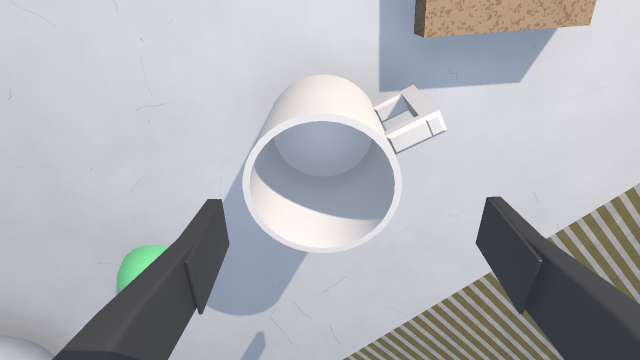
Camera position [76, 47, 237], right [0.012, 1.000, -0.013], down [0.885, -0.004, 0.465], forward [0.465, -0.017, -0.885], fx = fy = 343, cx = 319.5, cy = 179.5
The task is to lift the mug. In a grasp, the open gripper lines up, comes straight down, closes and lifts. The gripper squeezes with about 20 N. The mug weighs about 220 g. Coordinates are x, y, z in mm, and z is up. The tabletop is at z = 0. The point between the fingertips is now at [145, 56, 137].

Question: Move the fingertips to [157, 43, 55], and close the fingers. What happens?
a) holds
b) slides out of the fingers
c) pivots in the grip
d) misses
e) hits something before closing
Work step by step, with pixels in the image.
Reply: Open fingertips: [243, 158] and [396, 156]
Their height above the table: 55 mm
Way in: clear.
The fingers overlap it by 34 mm from their tips.
Width at the pads: 77 mm
Once gripped, the pads press on it head-on.
Weight: about 220 g
Center of mass: [331, 146], 8 mm horizontally from the middle of where it's gripped
The pads can hold that.
Answer: a

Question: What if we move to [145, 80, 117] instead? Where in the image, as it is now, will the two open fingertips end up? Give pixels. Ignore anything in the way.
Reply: [299, 193] and [522, 191]

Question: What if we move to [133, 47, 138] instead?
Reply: [196, 193] and [463, 190]

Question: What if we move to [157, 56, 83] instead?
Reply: [256, 178] and [432, 177]

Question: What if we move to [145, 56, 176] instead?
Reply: [187, 308] and [542, 308]

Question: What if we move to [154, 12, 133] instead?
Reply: [117, 235] and [354, 233]

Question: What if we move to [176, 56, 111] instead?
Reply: [249, 244] and [443, 243]
